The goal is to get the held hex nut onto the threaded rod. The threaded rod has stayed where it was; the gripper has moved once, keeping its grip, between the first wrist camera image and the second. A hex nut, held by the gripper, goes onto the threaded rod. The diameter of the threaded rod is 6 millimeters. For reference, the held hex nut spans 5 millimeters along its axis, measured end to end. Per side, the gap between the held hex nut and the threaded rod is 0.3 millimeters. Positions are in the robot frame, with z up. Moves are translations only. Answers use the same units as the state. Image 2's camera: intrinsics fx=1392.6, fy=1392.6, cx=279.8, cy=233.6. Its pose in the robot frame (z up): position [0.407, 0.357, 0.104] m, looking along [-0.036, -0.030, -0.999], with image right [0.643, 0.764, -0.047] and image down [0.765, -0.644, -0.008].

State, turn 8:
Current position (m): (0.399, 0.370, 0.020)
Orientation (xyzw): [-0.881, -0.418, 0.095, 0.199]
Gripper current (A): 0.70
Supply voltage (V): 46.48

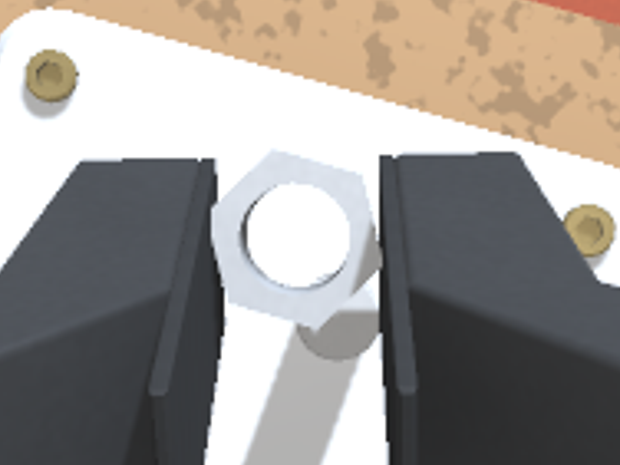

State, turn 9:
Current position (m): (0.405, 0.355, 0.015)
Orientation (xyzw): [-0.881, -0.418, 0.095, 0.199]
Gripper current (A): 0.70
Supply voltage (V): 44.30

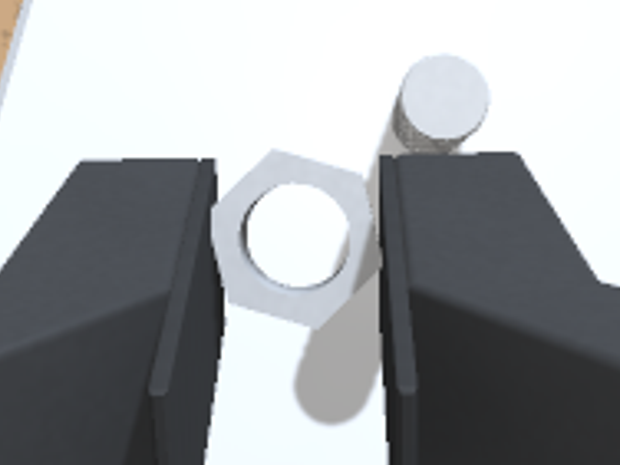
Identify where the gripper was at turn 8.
(0.399, 0.370, 0.020)
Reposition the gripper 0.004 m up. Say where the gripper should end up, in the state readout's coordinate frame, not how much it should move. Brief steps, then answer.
Now at (0.405, 0.355, 0.015)
Move by (0.000, 0.000, 0.004)
x: 0.405 + 0.000 = 0.405
y: 0.355 + 0.000 = 0.355
z: 0.015 + 0.004 = 0.019
So: (0.405, 0.355, 0.019)
